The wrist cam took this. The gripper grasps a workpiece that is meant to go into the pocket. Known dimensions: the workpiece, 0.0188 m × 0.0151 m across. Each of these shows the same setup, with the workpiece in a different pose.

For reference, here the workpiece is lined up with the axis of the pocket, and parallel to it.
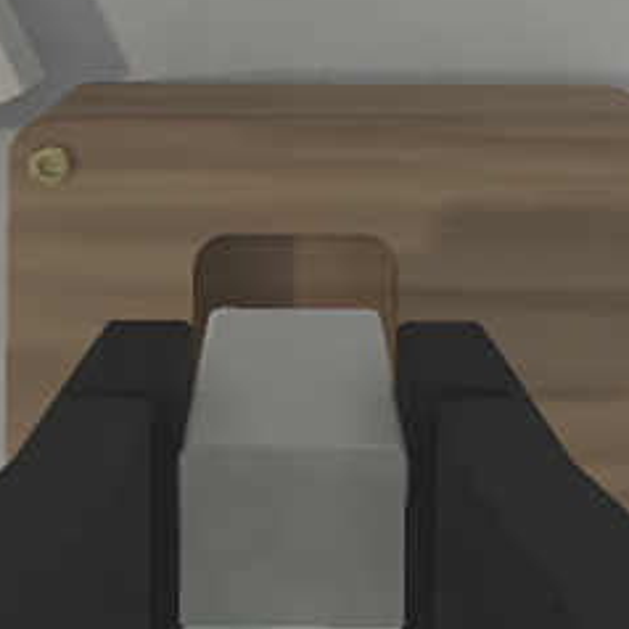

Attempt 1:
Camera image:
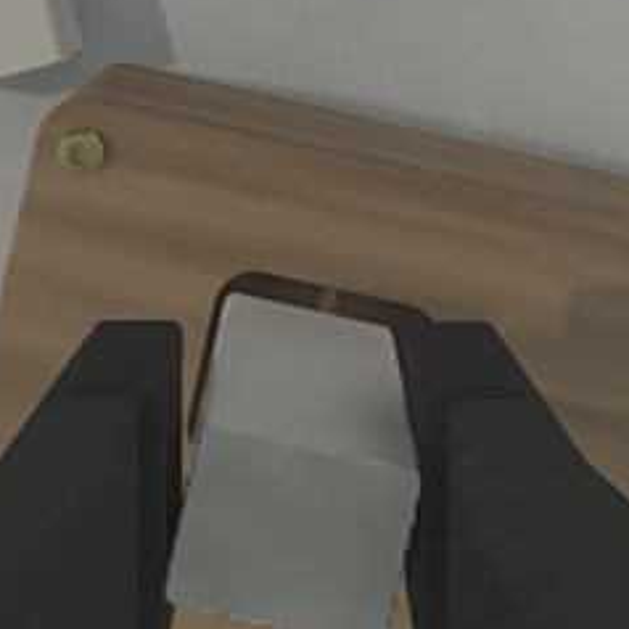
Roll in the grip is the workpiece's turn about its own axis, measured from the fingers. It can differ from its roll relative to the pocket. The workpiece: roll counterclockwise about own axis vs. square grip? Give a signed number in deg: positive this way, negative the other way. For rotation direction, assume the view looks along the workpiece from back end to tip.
-12
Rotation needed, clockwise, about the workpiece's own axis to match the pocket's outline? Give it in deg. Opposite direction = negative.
0
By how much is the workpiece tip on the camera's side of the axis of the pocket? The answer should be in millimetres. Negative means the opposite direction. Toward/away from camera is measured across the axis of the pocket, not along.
1.1
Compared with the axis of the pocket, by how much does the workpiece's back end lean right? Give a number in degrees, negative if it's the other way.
0
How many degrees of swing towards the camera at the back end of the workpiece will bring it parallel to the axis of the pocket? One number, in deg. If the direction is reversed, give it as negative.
0
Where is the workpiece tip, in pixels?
[295, 376]

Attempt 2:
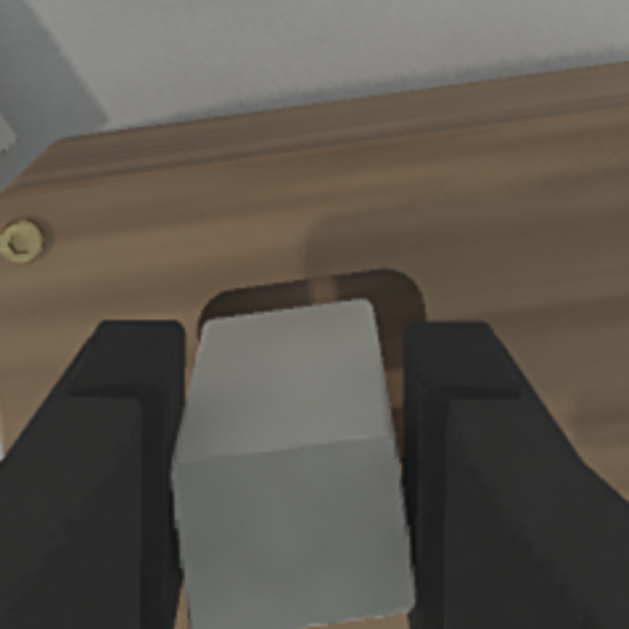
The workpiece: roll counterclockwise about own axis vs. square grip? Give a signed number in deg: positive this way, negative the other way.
8
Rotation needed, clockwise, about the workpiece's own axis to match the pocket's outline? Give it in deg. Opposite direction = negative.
0
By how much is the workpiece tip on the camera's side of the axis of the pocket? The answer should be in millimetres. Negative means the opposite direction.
0.7
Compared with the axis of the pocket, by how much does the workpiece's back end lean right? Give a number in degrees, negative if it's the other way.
0
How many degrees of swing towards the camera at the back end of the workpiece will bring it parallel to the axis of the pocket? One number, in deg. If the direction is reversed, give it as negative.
0
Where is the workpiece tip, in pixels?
[295, 376]

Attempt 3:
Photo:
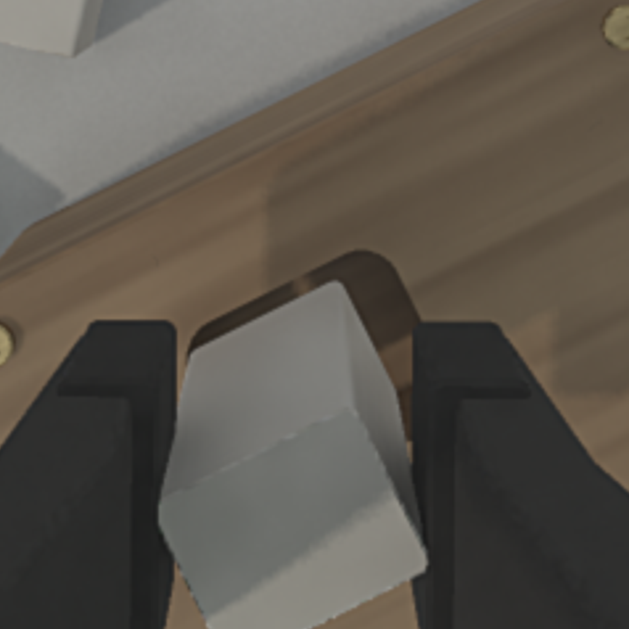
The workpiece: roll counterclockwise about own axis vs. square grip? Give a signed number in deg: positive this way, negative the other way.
27
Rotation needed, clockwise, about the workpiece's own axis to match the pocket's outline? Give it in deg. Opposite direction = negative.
0
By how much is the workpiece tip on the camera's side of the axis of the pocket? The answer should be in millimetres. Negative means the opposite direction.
0.3
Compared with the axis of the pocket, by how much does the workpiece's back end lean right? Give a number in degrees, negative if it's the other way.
0
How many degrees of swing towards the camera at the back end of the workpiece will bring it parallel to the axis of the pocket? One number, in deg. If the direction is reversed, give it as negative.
0
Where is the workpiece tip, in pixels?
[293, 376]

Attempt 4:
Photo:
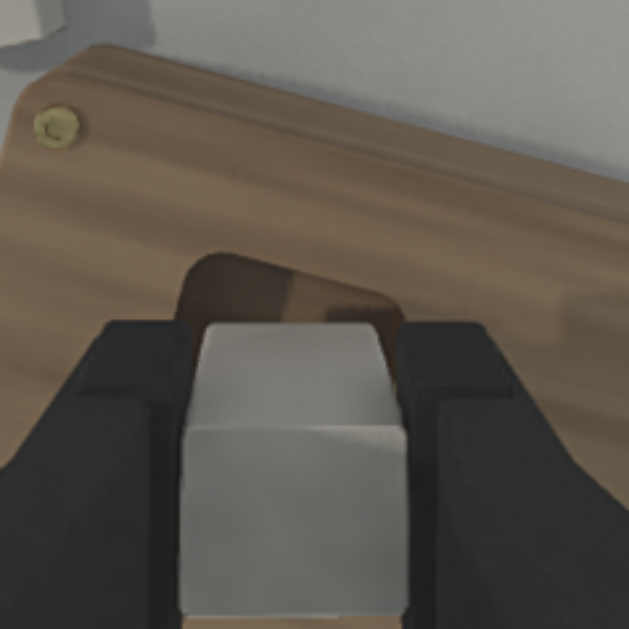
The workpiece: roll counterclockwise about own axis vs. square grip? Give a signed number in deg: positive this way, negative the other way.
0
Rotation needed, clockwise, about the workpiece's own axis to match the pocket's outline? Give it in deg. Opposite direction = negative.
15
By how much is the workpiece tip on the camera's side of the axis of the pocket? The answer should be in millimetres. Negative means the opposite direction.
-2.4
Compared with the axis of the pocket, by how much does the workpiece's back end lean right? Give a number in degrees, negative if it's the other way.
1
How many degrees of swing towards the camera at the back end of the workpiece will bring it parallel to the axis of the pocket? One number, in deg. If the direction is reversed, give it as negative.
-5
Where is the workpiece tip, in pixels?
[290, 393]

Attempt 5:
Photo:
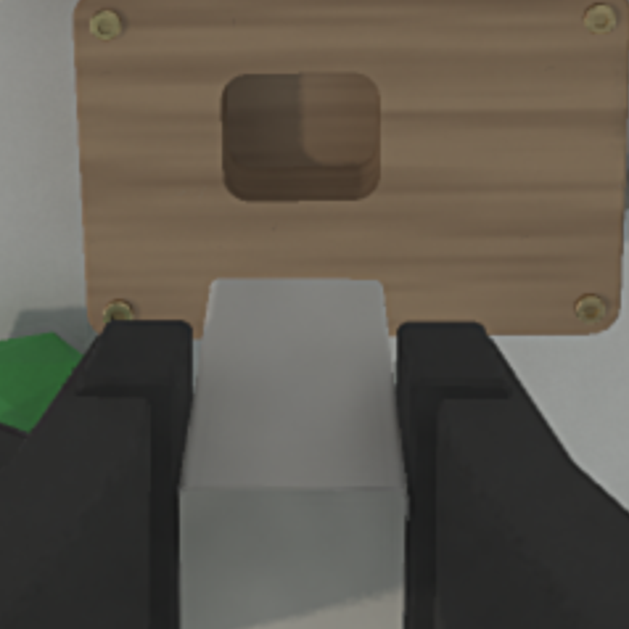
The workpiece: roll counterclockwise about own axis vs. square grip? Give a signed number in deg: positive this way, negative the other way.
0
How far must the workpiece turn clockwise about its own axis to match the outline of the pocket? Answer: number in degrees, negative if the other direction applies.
-1
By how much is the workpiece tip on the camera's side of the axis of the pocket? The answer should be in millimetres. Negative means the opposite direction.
2.1
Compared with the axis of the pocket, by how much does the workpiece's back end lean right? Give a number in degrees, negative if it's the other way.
0
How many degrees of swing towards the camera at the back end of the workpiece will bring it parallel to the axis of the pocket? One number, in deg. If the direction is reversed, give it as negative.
0
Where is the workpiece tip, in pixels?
[296, 341]

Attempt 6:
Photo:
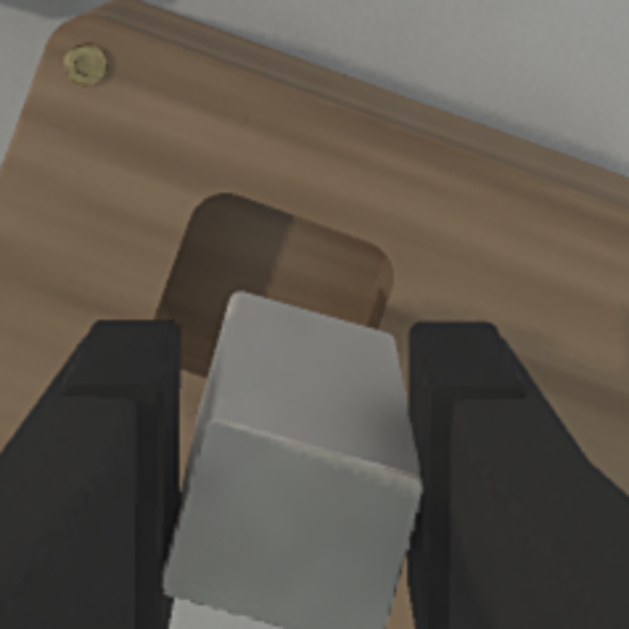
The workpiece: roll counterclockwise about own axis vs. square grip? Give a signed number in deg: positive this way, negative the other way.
-15
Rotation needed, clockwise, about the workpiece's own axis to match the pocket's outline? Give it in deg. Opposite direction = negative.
4
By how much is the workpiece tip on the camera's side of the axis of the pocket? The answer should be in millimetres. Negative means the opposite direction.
-4.3
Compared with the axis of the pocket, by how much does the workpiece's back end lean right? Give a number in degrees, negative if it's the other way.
0
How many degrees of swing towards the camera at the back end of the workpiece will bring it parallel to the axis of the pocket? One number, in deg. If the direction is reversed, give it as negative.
0
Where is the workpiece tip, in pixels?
[296, 377]
